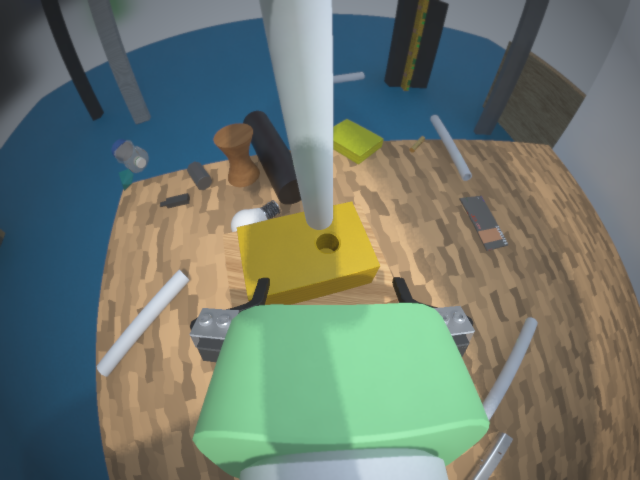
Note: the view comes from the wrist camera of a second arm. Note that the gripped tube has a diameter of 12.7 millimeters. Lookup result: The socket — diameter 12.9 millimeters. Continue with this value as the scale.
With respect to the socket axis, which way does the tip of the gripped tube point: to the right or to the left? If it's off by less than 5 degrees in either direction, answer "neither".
neither

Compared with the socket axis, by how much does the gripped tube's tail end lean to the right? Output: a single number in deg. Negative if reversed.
-3

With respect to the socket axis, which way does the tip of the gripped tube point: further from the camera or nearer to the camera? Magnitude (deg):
12 degrees further

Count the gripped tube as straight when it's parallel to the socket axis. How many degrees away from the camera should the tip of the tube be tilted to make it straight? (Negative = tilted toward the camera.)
-12°

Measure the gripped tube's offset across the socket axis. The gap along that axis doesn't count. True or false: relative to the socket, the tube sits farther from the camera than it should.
False

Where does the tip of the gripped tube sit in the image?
(319, 217)

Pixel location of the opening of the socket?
(327, 242)

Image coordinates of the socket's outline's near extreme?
(327, 252)

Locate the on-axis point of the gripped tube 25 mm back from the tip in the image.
(316, 190)

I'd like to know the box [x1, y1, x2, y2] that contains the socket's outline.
[316, 232, 339, 252]

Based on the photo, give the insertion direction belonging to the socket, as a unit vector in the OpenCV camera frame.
[-0.02, 0.51, 0.86]

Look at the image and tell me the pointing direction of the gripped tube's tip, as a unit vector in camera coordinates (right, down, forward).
[0.04, 0.33, 0.94]

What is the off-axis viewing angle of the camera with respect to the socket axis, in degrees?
30

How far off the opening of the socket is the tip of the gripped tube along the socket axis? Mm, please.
27 mm

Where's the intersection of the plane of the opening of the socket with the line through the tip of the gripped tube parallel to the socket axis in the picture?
(318, 245)

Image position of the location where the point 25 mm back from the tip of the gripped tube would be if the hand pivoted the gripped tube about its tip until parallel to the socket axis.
(320, 180)
